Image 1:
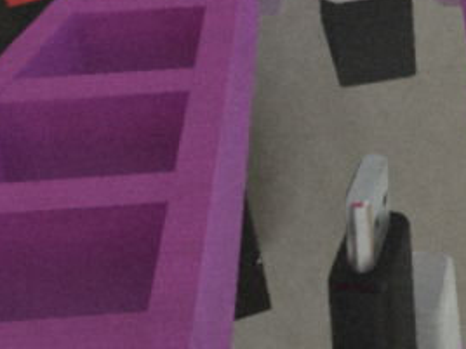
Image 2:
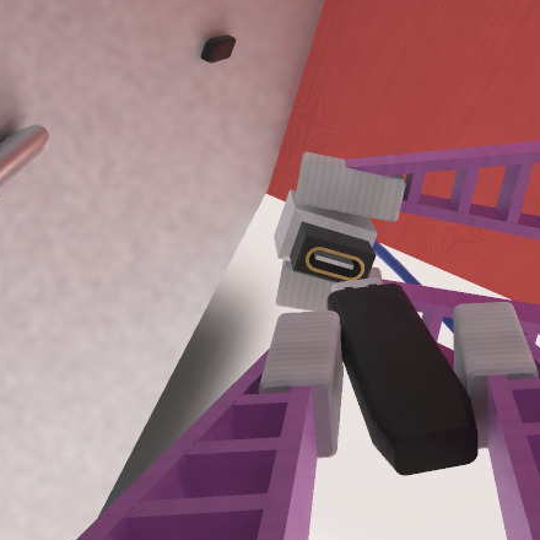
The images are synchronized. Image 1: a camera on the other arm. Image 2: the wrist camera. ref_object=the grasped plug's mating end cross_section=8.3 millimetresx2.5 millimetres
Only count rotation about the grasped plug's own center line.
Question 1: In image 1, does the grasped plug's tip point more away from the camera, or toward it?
Toward
